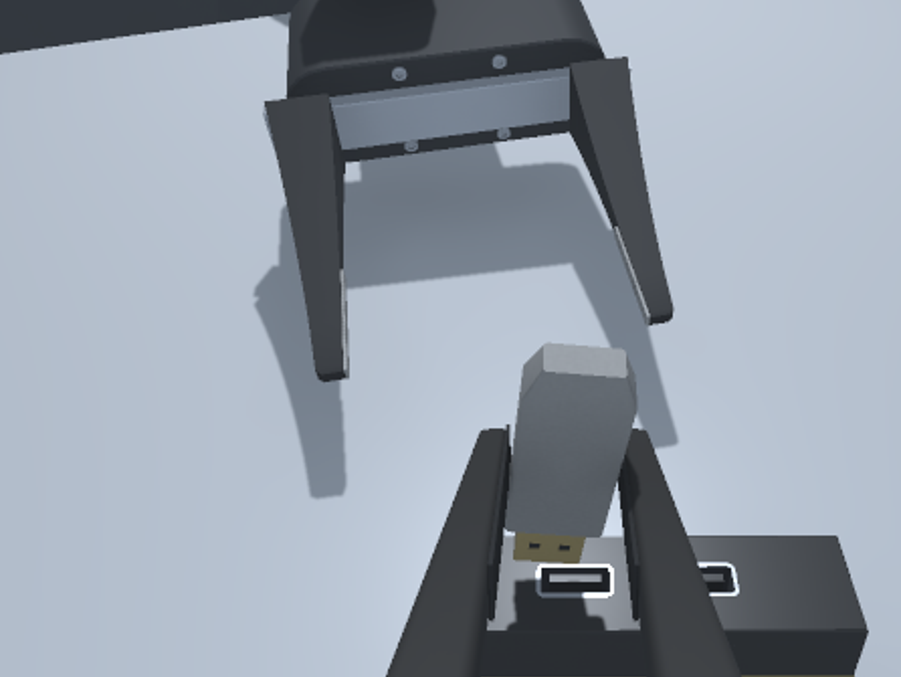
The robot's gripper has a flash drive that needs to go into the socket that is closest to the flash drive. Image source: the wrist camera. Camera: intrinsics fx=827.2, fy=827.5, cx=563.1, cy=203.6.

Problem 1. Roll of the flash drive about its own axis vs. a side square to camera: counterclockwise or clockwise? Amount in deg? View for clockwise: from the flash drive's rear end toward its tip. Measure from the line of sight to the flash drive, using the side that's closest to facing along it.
Counterclockwise, 10 degrees

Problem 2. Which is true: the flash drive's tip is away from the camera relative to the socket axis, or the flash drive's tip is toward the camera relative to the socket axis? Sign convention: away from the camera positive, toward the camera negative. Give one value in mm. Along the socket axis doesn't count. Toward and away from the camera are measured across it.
2.1

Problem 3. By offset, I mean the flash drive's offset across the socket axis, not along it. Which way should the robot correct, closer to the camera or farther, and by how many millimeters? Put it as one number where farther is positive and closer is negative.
-2.1 mm

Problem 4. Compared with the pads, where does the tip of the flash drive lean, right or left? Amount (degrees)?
Left, 7 degrees

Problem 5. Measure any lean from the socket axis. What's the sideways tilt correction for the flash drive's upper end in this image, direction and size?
Left, 7°

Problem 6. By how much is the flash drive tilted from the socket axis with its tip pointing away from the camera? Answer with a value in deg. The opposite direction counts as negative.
7

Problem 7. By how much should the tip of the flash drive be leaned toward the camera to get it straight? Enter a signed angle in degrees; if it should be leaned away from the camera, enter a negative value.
7°

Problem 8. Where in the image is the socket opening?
[575, 580]

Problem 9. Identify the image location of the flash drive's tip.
[546, 551]

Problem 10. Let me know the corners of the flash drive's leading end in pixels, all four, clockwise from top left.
[514, 537], [579, 541], [579, 565], [512, 560]

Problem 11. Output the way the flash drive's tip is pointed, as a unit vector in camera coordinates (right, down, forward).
[-0.11, 0.77, 0.63]

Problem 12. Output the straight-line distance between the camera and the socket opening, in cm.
16.7 cm

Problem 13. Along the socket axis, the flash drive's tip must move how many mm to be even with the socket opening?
5.6 mm

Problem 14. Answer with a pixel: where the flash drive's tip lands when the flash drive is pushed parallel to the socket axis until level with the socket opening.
[546, 569]
